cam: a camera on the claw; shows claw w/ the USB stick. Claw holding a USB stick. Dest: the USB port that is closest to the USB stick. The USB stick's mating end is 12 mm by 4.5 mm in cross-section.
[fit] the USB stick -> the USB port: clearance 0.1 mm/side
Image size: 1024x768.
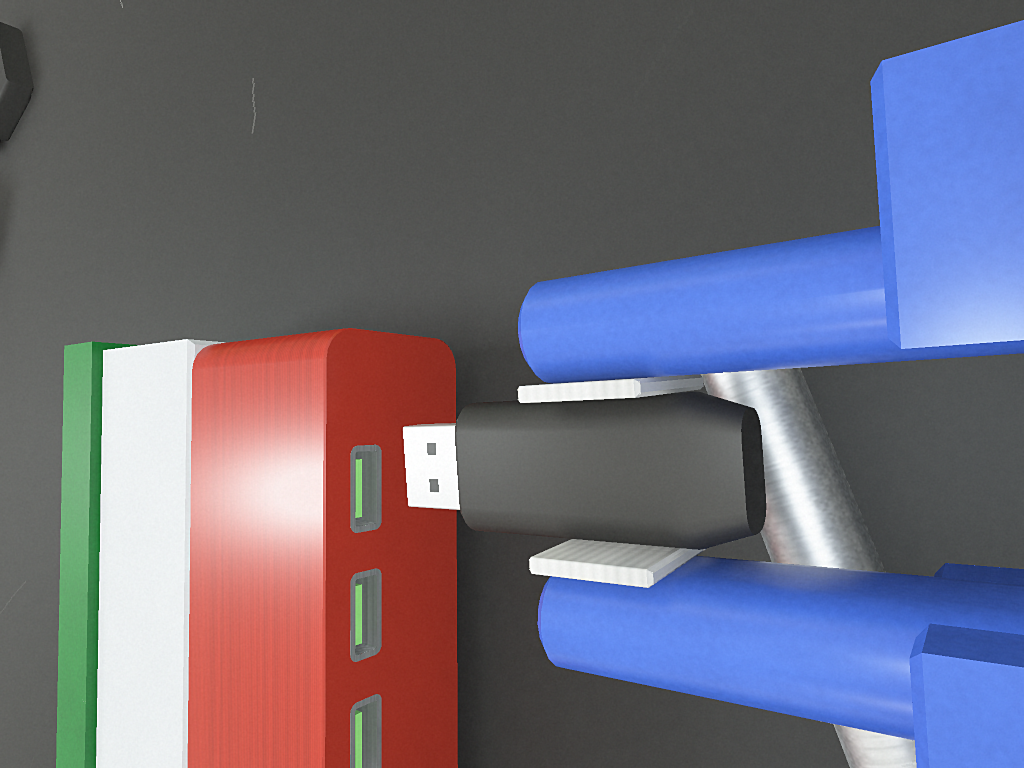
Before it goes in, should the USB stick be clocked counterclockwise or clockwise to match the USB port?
clockwise
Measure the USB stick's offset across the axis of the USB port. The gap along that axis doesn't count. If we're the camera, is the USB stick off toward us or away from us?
toward us
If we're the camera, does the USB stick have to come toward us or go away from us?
away from us
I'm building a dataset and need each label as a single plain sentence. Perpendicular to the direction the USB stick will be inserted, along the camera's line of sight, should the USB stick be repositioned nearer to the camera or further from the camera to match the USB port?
It should be repositioned further from the camera.
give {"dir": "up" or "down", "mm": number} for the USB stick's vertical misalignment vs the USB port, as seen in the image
{"dir": "up", "mm": 4.2}
